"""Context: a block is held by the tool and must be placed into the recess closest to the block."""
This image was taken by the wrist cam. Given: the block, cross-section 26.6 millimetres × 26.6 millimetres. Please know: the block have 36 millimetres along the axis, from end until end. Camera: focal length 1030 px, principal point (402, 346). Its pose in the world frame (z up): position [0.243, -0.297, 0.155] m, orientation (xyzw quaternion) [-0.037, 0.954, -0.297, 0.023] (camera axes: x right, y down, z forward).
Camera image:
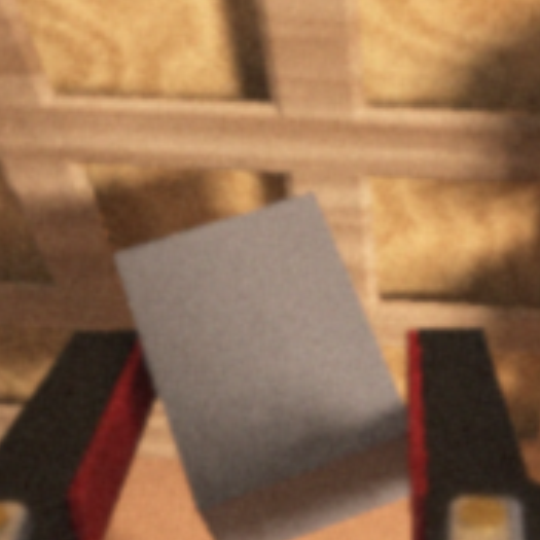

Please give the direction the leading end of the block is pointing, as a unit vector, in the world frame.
[0.44, -0.88, 0.17]
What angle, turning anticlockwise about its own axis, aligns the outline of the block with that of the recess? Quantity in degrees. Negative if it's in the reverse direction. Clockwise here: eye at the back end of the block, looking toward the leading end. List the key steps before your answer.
Across its leading end, its midline runs from (135, 301) to (318, 242)
Matched to the recess, that would run from (135, 302) to (318, 241)
So it's rolled about 1° clockwise
So: +1
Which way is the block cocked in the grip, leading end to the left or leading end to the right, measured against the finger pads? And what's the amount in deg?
Left, 21°
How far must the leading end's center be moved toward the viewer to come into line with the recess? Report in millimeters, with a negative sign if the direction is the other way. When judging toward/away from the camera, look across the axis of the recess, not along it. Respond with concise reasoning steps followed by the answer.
Leading end at (228, 271), recess at (198, 240)
Gap along the axis ≈ 13.9 mm
Pushed straight in, it lands at (245, 198)
Its miss has a component of 52.4 px toward the viewer
Scale that way ≈ 4.21 px/mm
Offset = 52.4 / 4.21 = 12.4 mm
So: -12.4
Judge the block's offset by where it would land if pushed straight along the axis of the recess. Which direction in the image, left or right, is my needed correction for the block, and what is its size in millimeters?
Left, 5.2 mm
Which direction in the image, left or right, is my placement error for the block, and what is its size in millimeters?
Right, 5.2 mm
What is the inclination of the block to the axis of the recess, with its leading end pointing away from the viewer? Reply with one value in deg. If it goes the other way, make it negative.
-2
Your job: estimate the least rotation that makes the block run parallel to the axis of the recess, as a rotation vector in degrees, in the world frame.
[10, 0, -26]
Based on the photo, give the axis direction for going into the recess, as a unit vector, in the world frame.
[0.00, -1.00, 0.00]
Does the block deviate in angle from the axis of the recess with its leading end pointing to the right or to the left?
Left
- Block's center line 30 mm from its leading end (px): (299, 462)
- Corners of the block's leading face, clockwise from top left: (113, 252), (313, 190), (322, 287), (154, 343)
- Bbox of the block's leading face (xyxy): [113, 190, 322, 343]
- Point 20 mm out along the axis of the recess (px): (172, 345)
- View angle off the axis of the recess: 52°
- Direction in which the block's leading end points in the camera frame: [-0.37, -0.85, 0.39]
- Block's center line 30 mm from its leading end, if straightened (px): (185, 461)
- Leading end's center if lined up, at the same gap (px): (180, 311)
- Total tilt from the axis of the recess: 28°
